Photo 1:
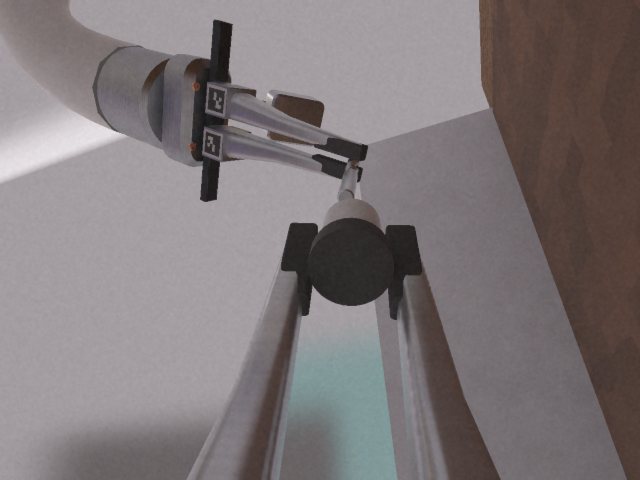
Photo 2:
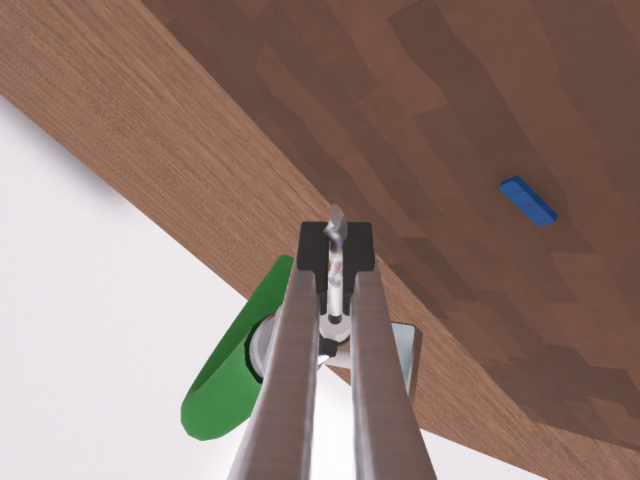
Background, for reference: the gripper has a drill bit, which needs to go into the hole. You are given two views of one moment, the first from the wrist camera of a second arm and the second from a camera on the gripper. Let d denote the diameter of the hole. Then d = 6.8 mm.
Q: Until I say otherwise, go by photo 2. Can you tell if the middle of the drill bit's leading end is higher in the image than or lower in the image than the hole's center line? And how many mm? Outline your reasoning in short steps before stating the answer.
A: Leading end at (335, 309), hole at (335, 317)
Gap along the axis ≈ 26.6 mm
Pushed straight in, it lands at (335, 322)
Its miss has a component of 5.3 px down in the image
Scale that way ≈ 2.1 px/mm
Offset = 5.3 / 2.1 = 2.5 mm
Answer: lower, 2.5 mm

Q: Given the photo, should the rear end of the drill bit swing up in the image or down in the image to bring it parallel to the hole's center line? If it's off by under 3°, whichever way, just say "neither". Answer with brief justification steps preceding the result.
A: Leading end at (335, 309)
50 mm back along its center line: (335, 262)
If it were straight, that would be at (335, 268)
The difference has a component of 5.9 px up in the image
At about 3.15 px/mm, that's 5.9 / 3.15 = 1.9 mm
Its rear end leans asin(1.9 / 50) = 2° that way, so its leading end points down in the image
Answer: neither

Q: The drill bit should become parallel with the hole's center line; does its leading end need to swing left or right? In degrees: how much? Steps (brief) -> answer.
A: Leading end at (335, 309)
50 mm back along its center line: (335, 262)
If it were straight, that would be at (335, 268)
The difference has a component of 0.2 px left
At about 3.35 px/mm, that's 0.2 / 3.35 = 0.1 mm
Its rear end leans asin(0.1 / 50) = 0° that way
Answer: 0°
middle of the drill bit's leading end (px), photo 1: (345, 197)
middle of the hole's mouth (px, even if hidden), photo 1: (351, 226)
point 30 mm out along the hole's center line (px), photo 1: (352, 197)
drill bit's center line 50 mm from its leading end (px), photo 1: (352, 168)
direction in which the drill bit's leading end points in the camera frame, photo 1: [-0.12, 0.37, -0.92]
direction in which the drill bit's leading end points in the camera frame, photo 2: [0.03, 0.44, 0.90]
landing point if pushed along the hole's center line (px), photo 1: (343, 223)
